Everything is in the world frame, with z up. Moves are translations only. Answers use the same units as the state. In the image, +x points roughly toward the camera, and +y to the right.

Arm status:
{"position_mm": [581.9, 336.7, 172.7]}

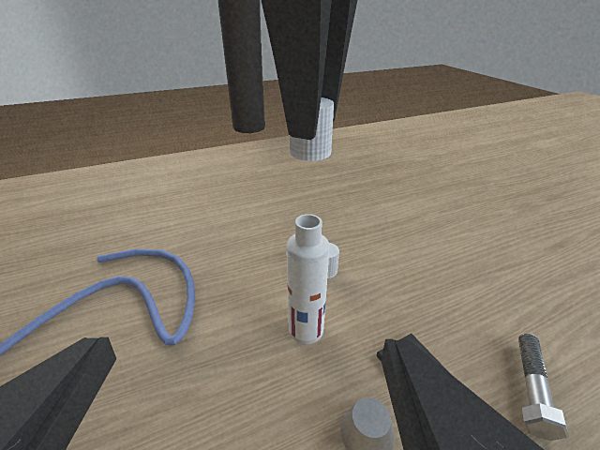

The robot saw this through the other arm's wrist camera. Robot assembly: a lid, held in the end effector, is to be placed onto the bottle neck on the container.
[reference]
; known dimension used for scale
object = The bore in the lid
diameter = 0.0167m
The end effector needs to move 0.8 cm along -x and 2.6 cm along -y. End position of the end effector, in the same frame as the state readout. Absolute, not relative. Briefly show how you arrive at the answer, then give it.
Now at [581.9, 336.7, 172.7]
Move by [-8.0, -26.0, 0.0]
x: 581.9 - 8.0 = 573.9
y: 336.7 - 26.0 = 310.7
z: 172.7 + 0.0 = 172.7
Final answer: [573.9, 310.7, 172.7]
